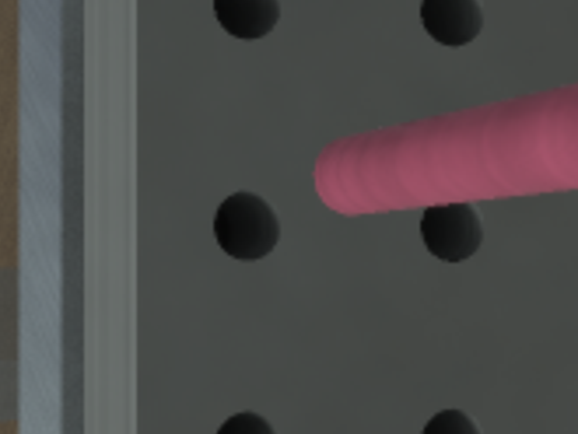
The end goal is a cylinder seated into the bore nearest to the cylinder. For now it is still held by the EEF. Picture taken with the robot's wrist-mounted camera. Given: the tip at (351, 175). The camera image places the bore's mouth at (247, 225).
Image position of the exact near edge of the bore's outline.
(214, 230)

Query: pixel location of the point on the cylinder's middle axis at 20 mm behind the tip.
(455, 157)

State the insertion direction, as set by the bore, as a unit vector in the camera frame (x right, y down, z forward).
[-0.22, 0.00, 0.97]

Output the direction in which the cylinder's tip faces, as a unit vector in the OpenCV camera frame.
[-0.22, 0.00, 0.97]

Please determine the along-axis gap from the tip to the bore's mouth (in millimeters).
26

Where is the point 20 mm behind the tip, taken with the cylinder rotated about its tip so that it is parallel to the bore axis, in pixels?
(455, 157)

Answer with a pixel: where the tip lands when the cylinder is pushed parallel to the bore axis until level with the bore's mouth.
(249, 193)

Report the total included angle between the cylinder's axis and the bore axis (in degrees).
0
